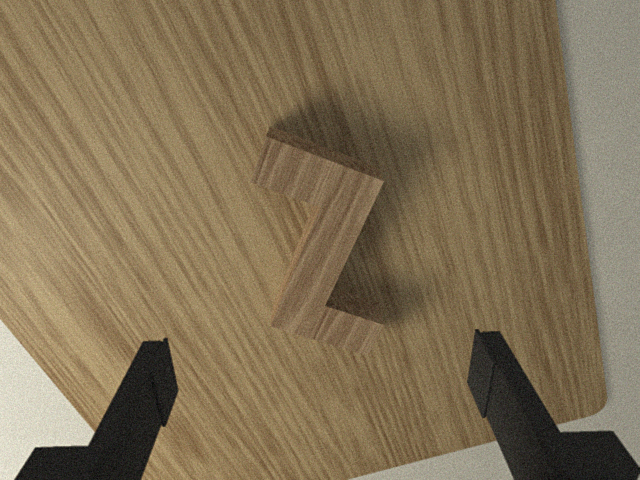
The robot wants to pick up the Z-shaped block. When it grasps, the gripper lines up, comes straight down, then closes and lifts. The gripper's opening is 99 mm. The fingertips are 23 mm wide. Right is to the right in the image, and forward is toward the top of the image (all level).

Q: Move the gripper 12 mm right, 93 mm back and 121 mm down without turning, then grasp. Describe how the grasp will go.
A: It slips out as the fingers close.

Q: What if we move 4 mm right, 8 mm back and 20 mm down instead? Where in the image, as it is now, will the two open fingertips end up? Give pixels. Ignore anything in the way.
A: [202, 344] and [463, 337]

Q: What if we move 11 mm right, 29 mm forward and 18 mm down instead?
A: [209, 263] and [499, 255]

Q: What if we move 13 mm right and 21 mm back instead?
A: [218, 411] and [498, 403]

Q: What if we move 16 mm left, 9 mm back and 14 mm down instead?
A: [143, 359] and [412, 351]

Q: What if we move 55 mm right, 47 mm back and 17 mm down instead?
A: [334, 423] and [573, 416]

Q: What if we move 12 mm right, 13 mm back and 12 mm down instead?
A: [219, 369] and [488, 361]

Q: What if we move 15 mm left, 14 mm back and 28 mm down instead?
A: [160, 344] and [407, 337]

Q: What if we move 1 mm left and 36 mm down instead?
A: [195, 304] and [440, 297]
